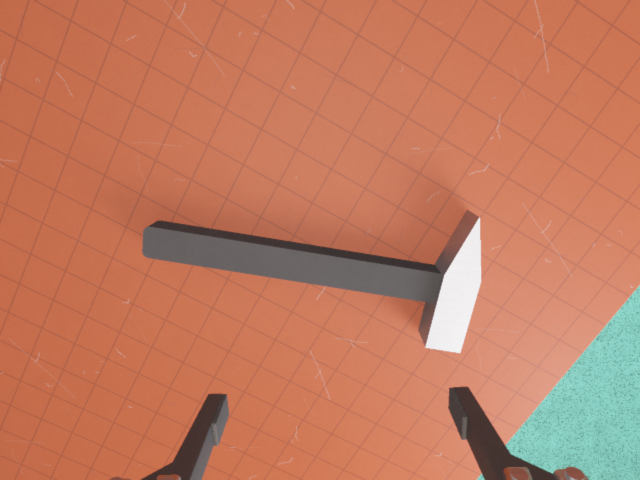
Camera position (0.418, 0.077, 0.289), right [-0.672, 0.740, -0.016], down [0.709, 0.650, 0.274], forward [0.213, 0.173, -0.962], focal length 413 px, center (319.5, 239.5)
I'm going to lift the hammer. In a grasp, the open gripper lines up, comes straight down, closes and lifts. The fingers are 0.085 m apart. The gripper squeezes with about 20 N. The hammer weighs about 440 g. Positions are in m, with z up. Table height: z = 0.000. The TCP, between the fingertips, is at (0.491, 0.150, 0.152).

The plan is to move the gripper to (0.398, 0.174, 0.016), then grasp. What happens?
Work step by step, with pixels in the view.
Open fingertips: (389, 204) and (518, 199)
Their height above the table: 0.016 m
Way in: clear.
Between the pads: nothing. They close 0.004 m to the side of it.
Answer: The fingers miss it, and close on air.

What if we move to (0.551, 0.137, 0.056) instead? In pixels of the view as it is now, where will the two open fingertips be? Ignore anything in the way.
(188, 352) and (321, 348)

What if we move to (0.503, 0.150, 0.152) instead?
(208, 423) and (424, 417)

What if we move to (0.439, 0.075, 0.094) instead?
(200, 159) and (383, 151)

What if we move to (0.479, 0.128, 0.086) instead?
(239, 283) and (400, 278)
